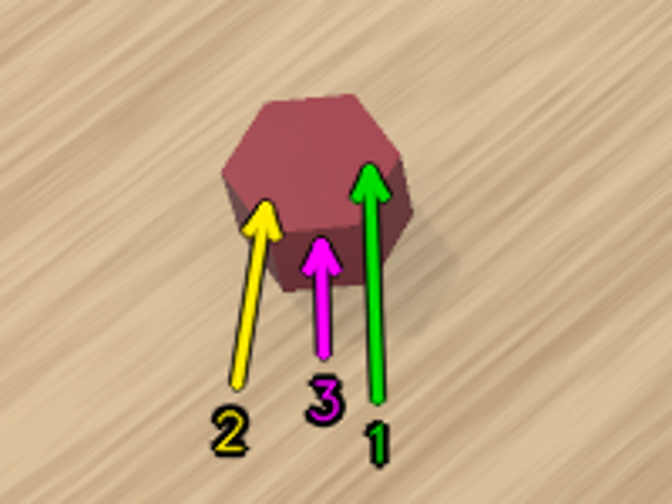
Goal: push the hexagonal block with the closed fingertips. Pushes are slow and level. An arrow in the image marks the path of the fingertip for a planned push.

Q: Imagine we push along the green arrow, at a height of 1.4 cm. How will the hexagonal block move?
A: It slides, and turns counterclockwise by about 30° (seen from above).
